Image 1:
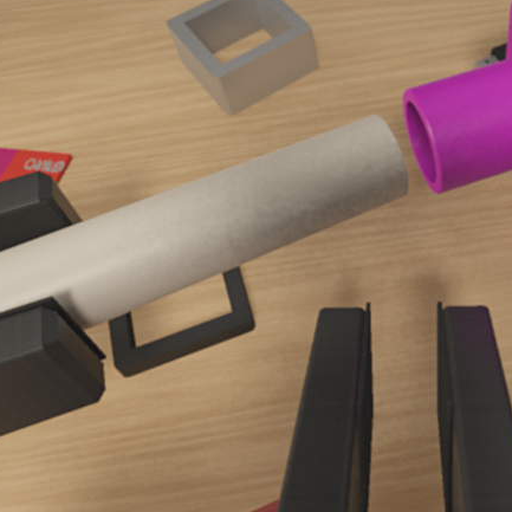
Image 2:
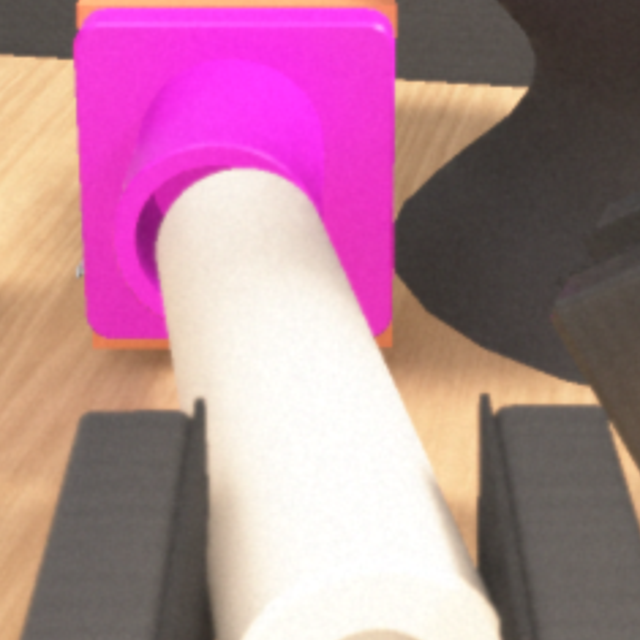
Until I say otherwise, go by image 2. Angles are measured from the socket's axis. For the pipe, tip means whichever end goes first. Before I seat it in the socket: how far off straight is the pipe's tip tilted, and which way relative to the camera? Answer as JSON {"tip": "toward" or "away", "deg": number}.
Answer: {"tip": "away", "deg": 6}

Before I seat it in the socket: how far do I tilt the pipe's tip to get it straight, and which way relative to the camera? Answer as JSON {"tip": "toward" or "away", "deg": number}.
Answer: {"tip": "toward", "deg": 6}

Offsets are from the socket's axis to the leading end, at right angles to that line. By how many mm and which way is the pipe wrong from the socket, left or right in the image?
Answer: 2.9 mm right

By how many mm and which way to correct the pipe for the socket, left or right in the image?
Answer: 2.9 mm left

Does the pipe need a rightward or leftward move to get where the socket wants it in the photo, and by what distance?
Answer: Leftward, 2.9 mm

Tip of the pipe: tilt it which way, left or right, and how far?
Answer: 8° to the right

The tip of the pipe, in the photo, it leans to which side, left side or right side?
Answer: left

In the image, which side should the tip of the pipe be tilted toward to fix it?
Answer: Right

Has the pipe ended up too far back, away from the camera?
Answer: No

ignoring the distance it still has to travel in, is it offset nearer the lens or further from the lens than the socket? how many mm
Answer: nearer the lens, 3.5 mm

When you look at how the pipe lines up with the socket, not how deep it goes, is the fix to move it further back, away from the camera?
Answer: Yes
